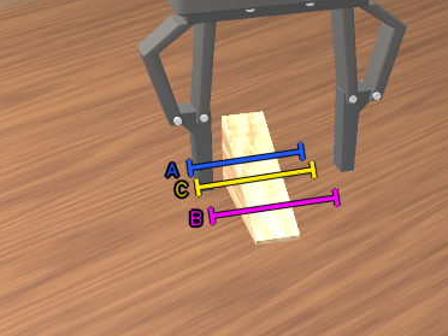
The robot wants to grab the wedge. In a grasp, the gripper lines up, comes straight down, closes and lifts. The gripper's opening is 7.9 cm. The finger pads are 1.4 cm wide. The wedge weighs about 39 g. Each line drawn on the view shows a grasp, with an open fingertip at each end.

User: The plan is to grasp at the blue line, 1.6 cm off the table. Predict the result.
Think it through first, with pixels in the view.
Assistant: Open fingertips: (189, 168) and (301, 151)
Way in: clear.
The fingers overlap it by 3.2 cm from their tips.
Width at the pads: 2.8 cm
Once gripped, the pads press on it head-on.
Weight: about 39 g
Center of mass: (254, 177), 2.8 cm horizontally from the middle of where it's gripped
The pads can hold that.
Answer: It's held firmly, and lifts cleanly.
